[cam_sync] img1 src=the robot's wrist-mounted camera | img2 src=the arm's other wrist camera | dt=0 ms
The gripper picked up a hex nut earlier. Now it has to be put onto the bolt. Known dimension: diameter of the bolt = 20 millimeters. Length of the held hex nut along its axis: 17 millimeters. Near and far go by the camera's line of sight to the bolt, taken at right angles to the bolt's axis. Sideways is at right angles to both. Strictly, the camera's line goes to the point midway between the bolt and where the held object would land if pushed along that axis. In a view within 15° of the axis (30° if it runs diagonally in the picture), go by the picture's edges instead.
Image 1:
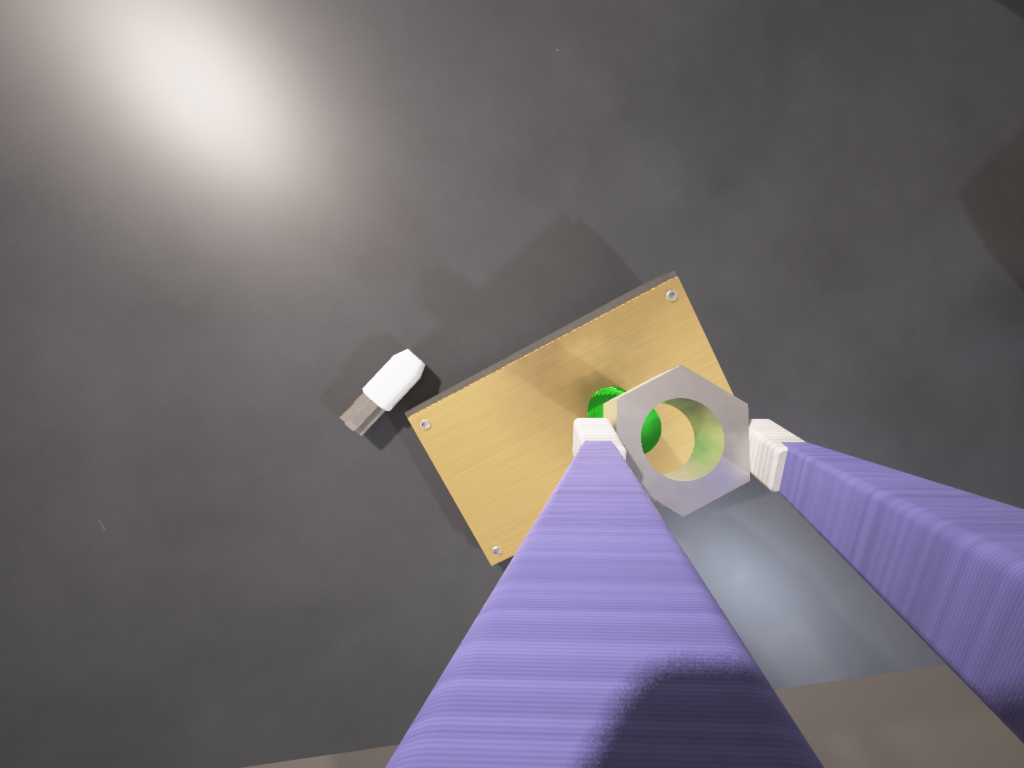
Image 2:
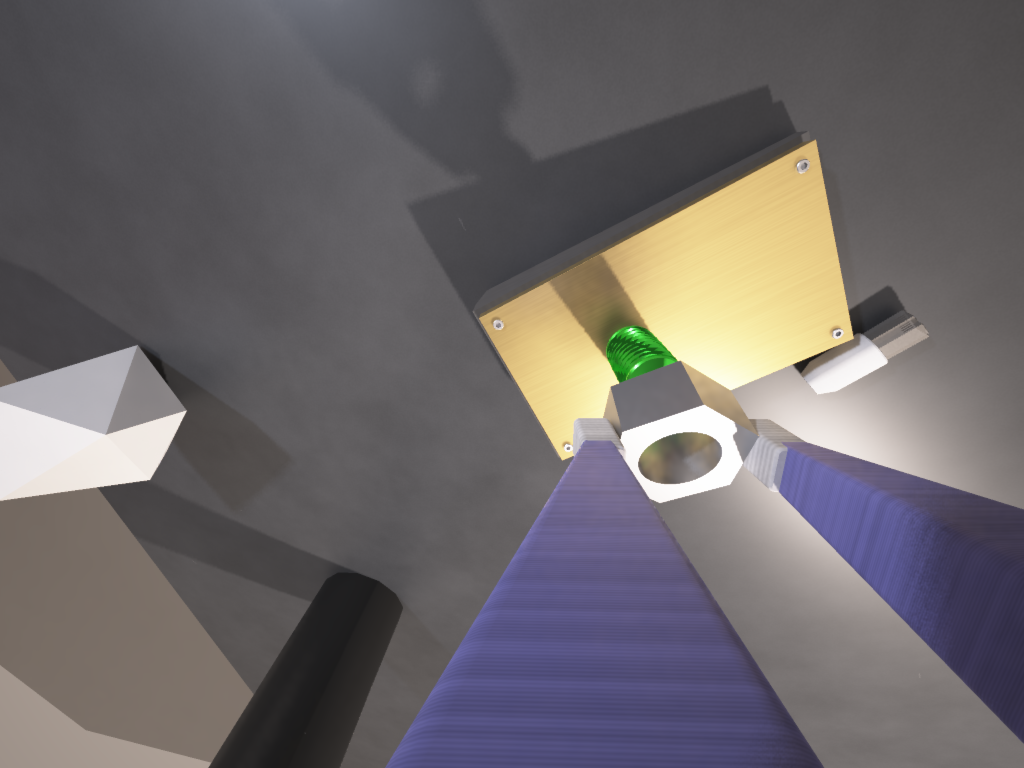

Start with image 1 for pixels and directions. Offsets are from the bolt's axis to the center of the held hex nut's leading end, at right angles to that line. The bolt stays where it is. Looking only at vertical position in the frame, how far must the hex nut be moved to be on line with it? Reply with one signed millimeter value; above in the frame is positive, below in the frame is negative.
-1.4 mm
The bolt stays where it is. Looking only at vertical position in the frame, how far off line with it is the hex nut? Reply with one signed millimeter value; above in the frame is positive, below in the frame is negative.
+1.4 mm
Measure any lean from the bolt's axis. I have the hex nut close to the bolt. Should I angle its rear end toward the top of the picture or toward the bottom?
Bottom
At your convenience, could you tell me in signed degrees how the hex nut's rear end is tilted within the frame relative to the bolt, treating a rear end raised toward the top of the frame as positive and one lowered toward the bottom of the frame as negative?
+14°
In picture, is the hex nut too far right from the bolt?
Yes
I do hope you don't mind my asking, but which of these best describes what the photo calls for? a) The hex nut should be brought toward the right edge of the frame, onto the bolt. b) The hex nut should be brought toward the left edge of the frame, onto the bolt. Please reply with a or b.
b
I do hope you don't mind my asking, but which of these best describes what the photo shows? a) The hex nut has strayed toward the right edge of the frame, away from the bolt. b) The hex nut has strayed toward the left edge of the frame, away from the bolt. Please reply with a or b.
a
